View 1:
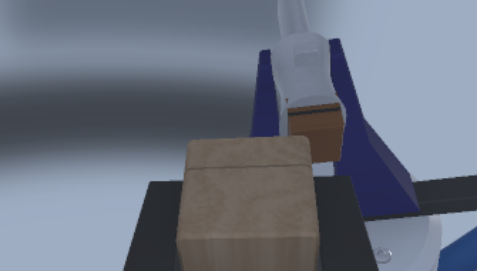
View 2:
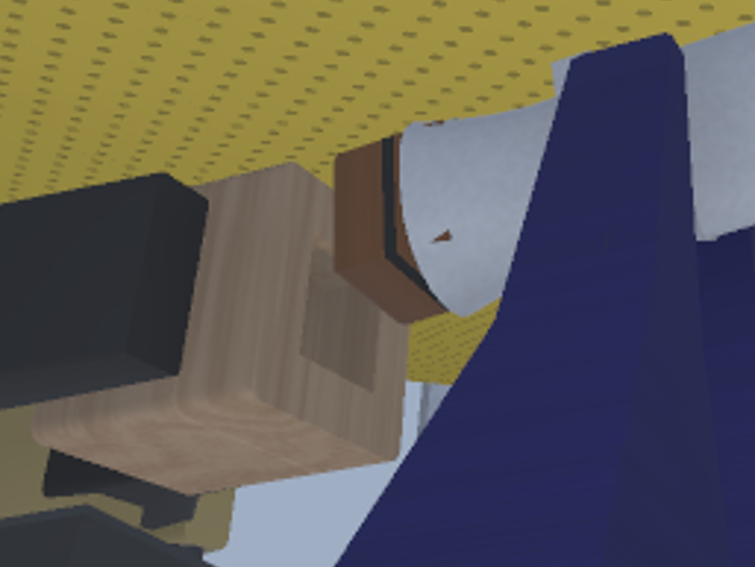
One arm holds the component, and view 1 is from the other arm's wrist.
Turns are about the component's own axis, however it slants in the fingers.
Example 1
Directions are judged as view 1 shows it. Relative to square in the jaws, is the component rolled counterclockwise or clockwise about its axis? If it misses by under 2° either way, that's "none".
Clockwise
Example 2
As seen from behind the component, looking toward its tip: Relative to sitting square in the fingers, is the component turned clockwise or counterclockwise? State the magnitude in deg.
Counterclockwise, 5°
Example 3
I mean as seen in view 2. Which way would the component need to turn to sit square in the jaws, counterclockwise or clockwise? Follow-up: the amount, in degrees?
Clockwise, 5°
